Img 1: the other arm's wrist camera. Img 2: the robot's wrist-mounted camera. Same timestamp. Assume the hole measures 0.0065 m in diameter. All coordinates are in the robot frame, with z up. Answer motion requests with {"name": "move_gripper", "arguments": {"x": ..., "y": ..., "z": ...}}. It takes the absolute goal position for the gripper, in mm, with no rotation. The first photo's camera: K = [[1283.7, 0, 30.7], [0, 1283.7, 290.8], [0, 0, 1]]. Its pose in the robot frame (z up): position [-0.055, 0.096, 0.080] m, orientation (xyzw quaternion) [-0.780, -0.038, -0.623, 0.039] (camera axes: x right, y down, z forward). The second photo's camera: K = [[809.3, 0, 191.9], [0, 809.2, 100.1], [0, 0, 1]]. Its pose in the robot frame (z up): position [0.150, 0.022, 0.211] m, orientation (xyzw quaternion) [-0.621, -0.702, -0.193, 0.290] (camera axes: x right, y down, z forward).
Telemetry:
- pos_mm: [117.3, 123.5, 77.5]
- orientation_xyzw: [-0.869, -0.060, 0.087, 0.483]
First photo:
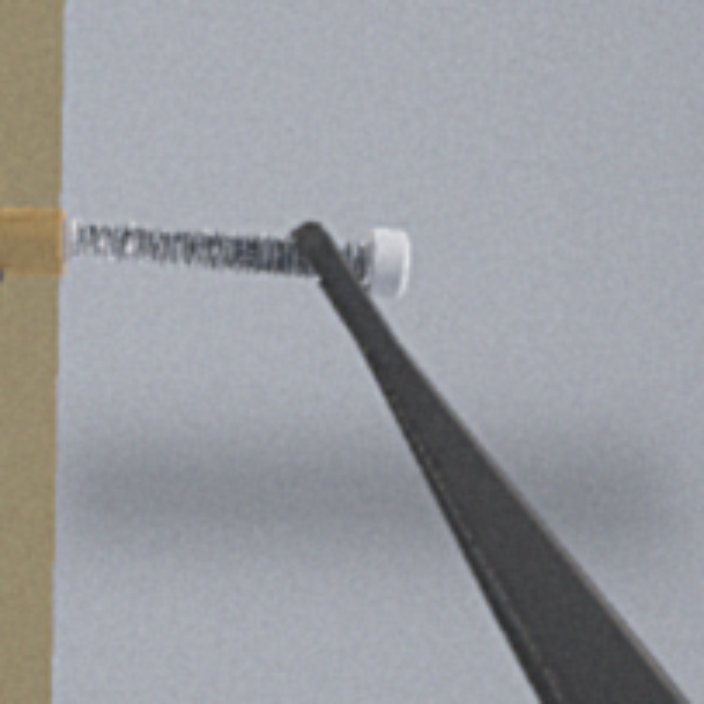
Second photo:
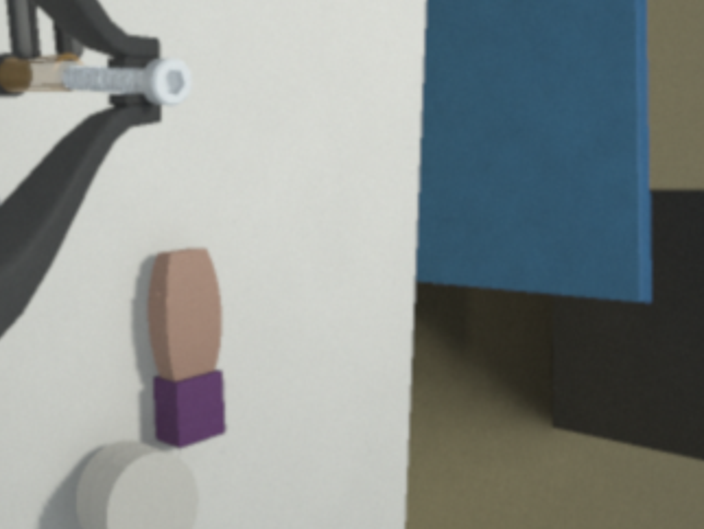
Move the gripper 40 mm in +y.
{"name": "move_gripper", "arguments": {"x": 117.3, "y": 163.5, "z": 77.5}}
